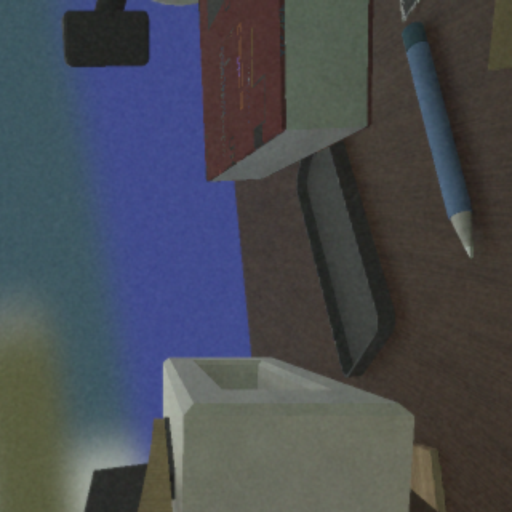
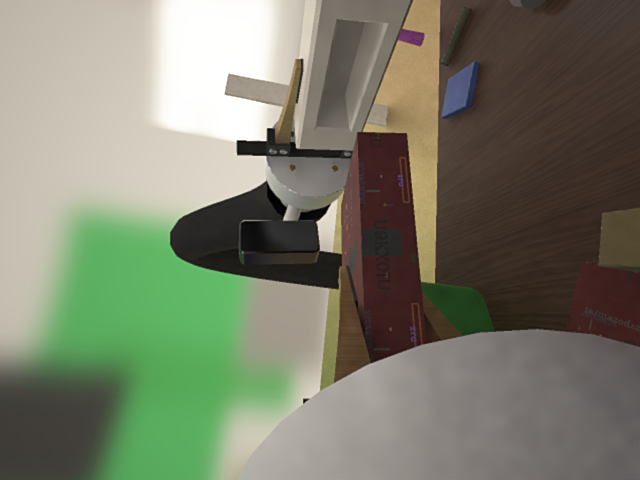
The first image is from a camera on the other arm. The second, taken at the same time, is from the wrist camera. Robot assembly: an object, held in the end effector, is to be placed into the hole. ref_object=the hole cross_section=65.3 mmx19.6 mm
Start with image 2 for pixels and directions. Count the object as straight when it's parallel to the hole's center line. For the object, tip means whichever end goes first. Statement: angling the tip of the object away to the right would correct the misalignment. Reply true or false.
false
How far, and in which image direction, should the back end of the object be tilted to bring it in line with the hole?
5° to the right
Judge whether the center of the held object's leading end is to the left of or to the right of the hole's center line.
Right
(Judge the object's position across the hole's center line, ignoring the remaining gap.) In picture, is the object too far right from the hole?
Yes
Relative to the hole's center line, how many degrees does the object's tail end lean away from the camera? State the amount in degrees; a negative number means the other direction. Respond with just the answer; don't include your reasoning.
+3
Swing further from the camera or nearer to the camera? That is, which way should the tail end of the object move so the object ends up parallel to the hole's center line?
Nearer
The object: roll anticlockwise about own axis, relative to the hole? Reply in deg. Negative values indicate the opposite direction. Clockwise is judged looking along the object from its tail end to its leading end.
+7
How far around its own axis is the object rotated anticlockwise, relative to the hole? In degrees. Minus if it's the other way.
+7
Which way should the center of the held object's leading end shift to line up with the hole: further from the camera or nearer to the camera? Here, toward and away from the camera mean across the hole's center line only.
Nearer
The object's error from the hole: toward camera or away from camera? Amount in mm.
Away from camera, 2.4 mm.
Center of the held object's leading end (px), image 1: (270, 160)
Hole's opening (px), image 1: (246, 371)
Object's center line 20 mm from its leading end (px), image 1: (269, 72)
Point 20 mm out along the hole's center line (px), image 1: (247, 294)
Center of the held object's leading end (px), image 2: (367, 175)
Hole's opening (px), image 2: (345, 85)
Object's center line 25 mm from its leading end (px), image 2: (370, 227)
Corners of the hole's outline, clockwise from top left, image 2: (339, 21), (384, 25), (349, 130), (317, 128)
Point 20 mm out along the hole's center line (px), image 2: (349, 116)
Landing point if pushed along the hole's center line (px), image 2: (354, 87)
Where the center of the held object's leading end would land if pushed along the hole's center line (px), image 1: (265, 371)
